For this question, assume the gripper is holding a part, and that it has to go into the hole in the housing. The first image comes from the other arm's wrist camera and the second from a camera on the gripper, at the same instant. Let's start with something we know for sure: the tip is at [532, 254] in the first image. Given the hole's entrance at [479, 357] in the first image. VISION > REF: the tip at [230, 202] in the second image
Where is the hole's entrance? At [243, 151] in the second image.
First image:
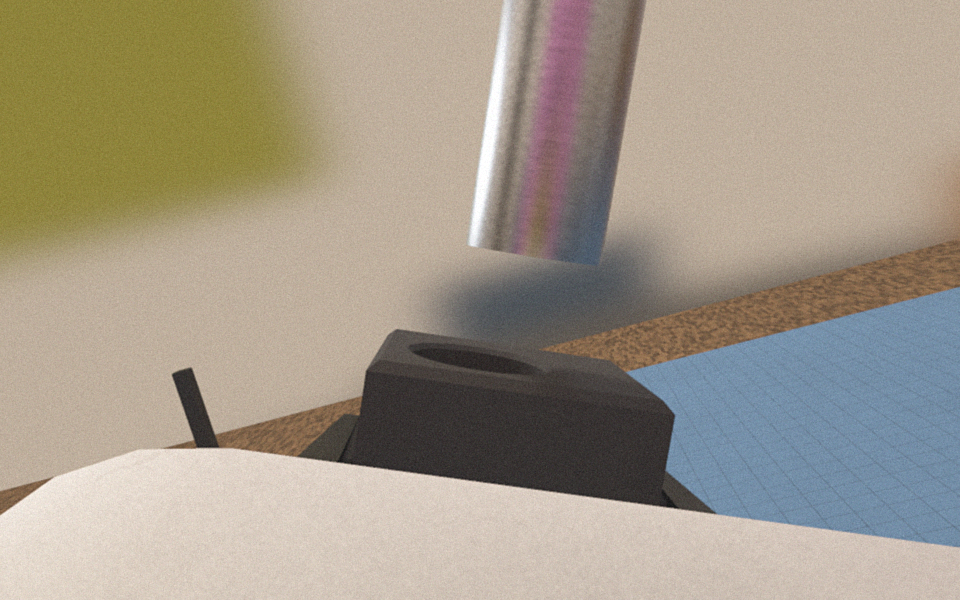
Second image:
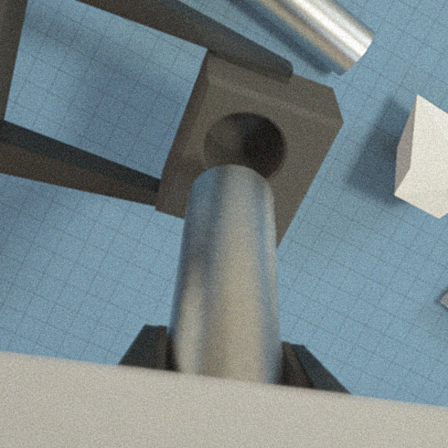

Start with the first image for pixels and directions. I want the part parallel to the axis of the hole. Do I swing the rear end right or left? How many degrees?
0°
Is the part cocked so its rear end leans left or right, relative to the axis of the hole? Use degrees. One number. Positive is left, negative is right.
0
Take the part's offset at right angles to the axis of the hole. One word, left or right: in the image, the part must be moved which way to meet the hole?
left
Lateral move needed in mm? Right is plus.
-6 mm
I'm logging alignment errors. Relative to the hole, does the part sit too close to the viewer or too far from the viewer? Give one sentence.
It sits too close to the viewer.
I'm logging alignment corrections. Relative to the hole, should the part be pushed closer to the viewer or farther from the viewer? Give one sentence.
It should be pushed farther from the viewer.
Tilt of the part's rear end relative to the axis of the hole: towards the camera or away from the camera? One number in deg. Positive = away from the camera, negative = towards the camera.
-1
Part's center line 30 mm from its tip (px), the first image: [563, 64]
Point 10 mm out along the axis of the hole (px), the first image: [489, 297]
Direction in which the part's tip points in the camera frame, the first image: [-0.15, 0.98, 0.10]
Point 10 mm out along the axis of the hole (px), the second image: [244, 170]
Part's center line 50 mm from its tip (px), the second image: [224, 341]
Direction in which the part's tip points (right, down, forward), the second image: [0.05, -0.57, 0.82]
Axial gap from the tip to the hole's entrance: 18 mm
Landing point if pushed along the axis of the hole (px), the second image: [230, 167]
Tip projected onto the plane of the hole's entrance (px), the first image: [515, 364]
